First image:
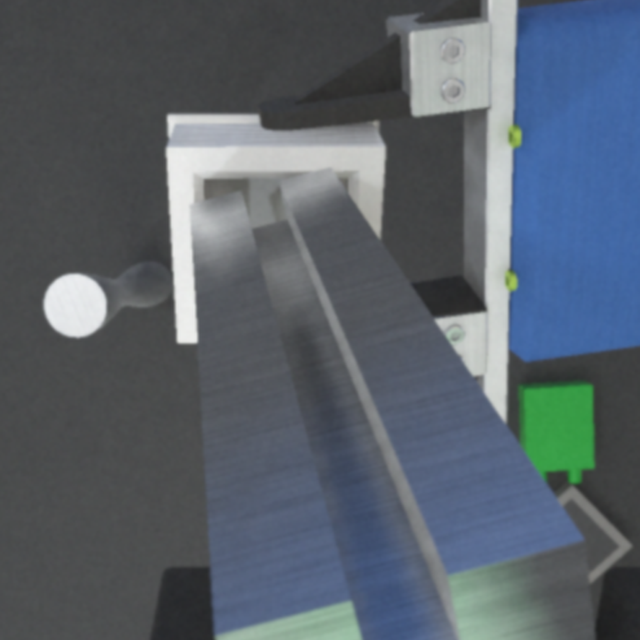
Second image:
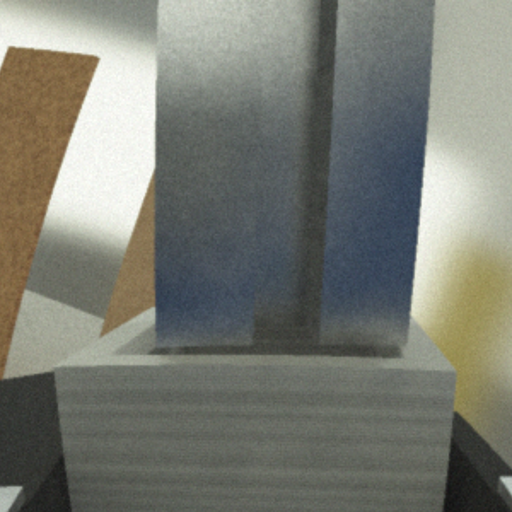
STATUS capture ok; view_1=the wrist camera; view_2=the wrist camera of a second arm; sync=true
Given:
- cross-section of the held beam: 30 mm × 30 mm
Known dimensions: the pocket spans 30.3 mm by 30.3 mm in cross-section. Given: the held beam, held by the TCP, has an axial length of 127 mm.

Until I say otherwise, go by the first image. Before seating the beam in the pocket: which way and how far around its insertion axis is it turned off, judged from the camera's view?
counterclockwise 13.4°
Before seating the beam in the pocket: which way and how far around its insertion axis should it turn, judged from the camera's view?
clockwise 13.4°
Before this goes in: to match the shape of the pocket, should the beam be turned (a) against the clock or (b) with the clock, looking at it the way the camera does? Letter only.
b
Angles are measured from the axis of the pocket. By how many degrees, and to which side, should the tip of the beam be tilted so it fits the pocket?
4.7° to the right
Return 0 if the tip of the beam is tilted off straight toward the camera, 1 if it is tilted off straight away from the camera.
1
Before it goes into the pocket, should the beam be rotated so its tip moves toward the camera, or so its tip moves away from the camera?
It should be rotated so its tip moves toward the camera.
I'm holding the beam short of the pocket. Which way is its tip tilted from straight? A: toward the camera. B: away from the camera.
B
